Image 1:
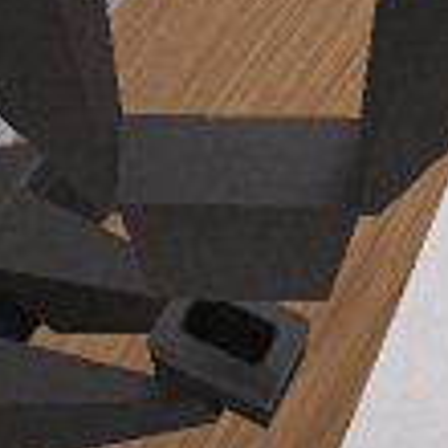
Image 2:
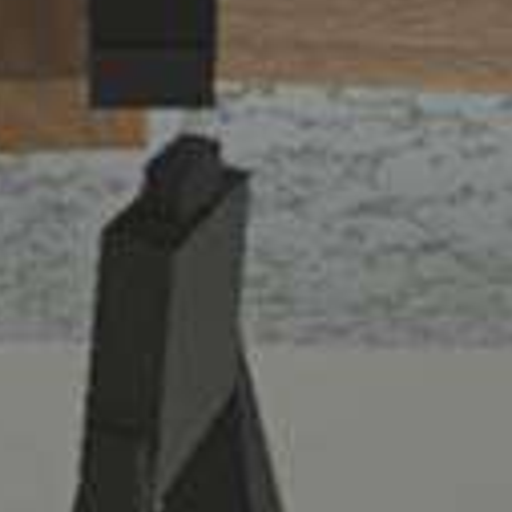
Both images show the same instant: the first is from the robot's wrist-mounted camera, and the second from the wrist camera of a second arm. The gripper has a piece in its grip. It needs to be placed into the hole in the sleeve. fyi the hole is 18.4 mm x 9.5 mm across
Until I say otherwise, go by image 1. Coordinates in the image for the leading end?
[241, 282]

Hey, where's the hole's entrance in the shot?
[229, 328]

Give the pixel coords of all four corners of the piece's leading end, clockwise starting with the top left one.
[201, 263], [281, 264], [281, 301], [199, 300]

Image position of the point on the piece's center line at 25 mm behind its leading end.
[240, 236]

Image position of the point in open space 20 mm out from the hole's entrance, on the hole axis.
[227, 291]

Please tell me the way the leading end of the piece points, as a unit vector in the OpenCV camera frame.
[0.00, 0.39, 0.92]

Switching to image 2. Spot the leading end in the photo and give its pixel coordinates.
[184, 152]

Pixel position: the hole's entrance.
[153, 76]

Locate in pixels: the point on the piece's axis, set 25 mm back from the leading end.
[173, 280]

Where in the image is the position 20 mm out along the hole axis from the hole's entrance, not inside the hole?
[154, 186]

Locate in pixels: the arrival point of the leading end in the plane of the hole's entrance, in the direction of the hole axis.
[184, 76]

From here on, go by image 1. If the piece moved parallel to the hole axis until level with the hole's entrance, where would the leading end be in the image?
[241, 308]

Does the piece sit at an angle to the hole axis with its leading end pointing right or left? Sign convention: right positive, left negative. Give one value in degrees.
0

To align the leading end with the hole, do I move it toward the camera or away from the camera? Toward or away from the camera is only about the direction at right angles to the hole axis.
toward

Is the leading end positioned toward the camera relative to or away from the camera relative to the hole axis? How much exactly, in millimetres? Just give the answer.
4.5 mm away

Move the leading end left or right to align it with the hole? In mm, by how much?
2.6 mm left

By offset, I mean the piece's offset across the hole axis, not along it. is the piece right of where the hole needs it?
yes

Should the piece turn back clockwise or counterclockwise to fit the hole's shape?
clockwise

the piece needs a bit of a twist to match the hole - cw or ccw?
cw

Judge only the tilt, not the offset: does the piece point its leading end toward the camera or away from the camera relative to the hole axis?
away

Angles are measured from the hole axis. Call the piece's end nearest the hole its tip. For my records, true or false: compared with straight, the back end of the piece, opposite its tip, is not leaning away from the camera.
True

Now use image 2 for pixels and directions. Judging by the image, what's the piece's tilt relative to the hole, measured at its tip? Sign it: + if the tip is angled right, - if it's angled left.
4°
